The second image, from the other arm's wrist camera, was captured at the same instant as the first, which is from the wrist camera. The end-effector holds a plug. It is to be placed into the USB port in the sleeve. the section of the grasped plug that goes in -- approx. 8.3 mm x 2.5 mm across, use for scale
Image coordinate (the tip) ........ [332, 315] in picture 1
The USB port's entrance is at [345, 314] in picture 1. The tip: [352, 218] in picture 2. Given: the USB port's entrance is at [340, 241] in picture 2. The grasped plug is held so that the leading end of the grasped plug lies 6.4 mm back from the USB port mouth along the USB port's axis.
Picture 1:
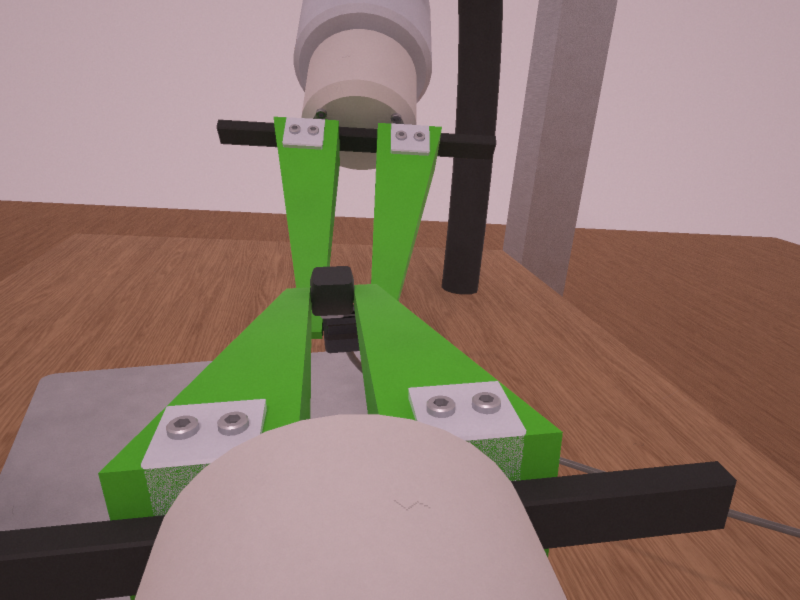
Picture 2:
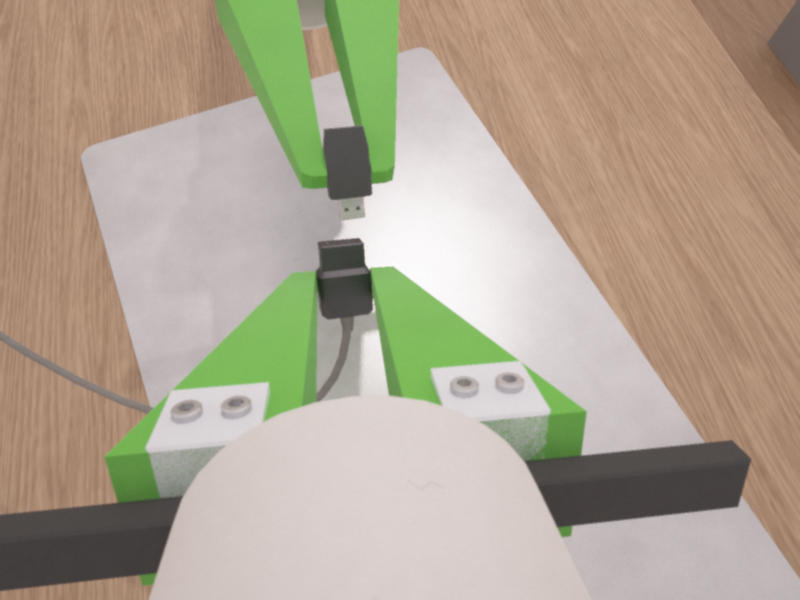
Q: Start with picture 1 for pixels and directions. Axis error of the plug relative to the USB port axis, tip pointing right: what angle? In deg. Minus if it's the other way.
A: -1.6
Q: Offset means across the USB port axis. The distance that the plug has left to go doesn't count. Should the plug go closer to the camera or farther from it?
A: Farther
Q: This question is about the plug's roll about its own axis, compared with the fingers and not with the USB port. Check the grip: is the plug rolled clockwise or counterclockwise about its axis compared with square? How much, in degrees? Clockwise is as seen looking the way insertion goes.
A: 0.0 degrees
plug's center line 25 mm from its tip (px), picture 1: [332, 280]
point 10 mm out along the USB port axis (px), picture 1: [345, 302]
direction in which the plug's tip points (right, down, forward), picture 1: [-0.11, 0.45, 0.89]
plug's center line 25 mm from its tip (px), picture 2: [344, 137]
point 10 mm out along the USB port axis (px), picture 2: [337, 210]
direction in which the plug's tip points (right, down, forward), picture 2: [0.07, 0.94, 0.34]
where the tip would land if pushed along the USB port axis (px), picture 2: [354, 238]
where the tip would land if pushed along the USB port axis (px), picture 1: [332, 322]
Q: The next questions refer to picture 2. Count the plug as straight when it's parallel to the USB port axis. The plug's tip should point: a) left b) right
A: a
